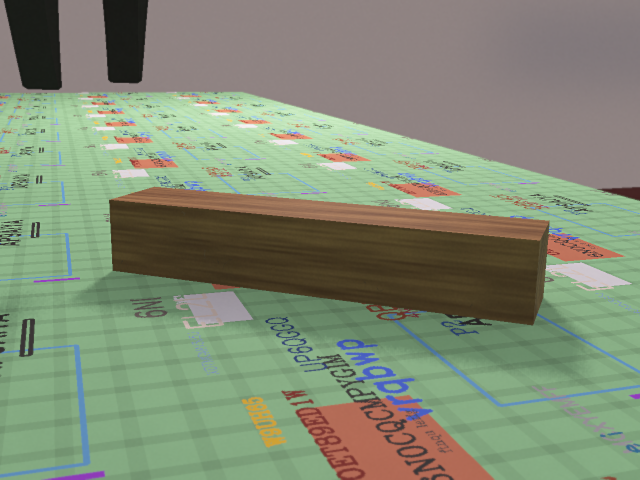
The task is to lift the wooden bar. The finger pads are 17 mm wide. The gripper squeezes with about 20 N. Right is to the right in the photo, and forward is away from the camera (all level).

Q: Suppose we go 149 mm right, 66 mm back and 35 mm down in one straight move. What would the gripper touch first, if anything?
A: Nothing
